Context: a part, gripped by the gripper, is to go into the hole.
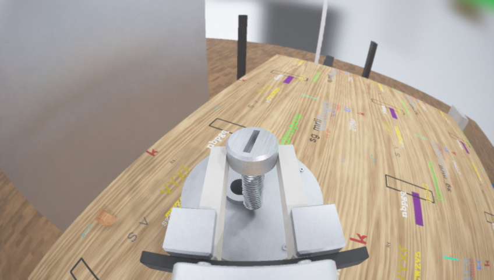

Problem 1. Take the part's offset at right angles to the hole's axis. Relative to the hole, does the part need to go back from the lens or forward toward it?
Back from the lens, 15.1 mm.

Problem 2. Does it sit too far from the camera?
No.

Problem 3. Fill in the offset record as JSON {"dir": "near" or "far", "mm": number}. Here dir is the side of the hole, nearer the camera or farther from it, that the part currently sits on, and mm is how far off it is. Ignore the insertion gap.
{"dir": "near", "mm": 15.1}

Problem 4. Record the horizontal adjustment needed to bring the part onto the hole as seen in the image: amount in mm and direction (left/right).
11.6 mm left

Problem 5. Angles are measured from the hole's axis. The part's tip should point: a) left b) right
a
